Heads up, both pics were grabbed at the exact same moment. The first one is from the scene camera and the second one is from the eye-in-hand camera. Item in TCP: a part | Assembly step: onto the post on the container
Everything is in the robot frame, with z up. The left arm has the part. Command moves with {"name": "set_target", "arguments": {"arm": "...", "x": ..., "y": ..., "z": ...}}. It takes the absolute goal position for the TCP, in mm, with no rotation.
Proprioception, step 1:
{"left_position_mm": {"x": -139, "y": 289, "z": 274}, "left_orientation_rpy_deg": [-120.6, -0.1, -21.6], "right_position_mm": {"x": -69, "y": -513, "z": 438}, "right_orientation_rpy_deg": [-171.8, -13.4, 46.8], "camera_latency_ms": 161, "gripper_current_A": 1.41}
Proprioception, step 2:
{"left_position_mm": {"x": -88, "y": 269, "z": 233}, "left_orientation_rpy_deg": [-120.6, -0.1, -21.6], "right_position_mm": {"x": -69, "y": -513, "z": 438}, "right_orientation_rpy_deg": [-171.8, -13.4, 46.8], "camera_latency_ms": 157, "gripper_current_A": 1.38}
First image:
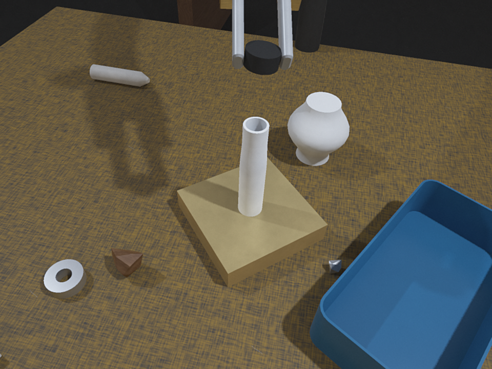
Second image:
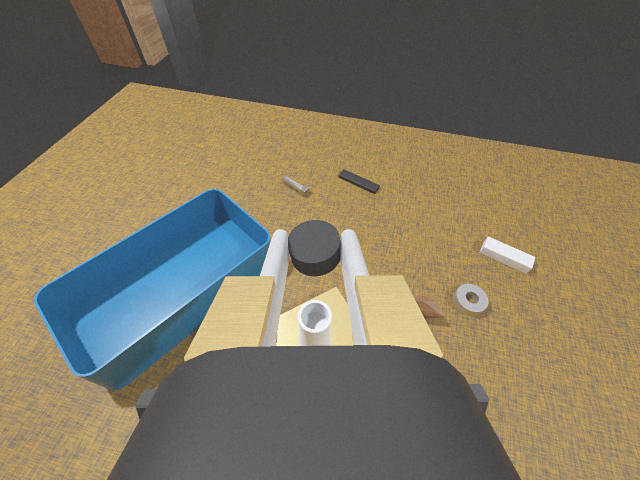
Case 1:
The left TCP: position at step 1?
{"x": -139, "y": 289, "z": 274}
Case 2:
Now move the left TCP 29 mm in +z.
{"name": "set_target", "arguments": {"arm": "left", "x": -88, "y": 269, "z": 262}}
